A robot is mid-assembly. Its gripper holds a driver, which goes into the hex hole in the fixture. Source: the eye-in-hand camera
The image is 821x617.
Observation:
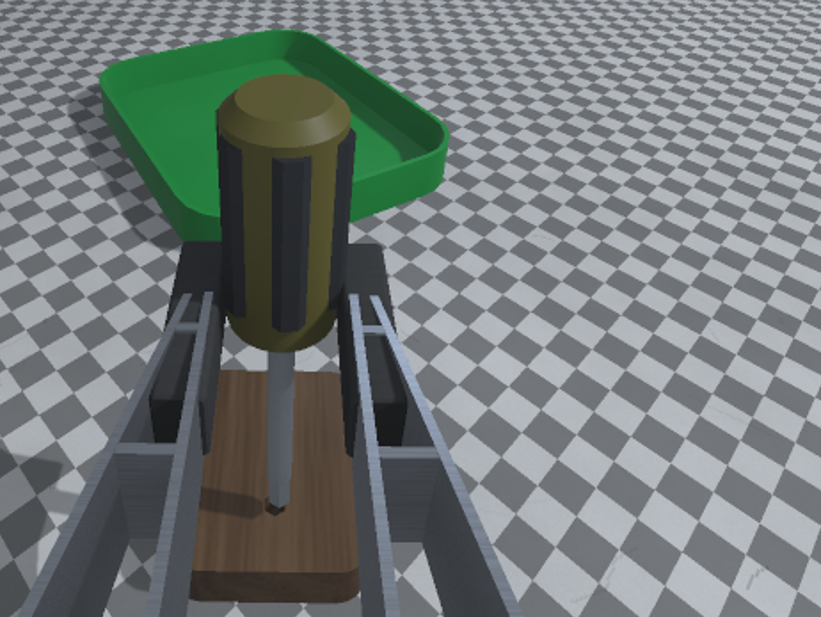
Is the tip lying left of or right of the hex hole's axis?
right
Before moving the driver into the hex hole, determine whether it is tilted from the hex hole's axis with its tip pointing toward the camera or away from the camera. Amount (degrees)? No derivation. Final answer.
0.0°
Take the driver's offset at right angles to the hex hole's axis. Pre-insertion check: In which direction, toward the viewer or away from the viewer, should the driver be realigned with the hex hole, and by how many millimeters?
Away from the viewer, 2 mm
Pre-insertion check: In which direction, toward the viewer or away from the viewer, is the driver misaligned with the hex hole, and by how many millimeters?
Toward the viewer, 2 mm
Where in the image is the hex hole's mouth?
(275, 504)
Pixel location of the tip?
(279, 497)
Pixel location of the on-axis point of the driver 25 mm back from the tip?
(280, 437)
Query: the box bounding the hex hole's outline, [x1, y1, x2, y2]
[264, 493, 285, 515]
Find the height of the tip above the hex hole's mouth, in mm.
7
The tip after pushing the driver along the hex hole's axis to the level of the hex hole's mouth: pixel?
(279, 512)
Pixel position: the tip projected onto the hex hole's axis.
(275, 489)
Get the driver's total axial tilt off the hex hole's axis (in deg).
0.0
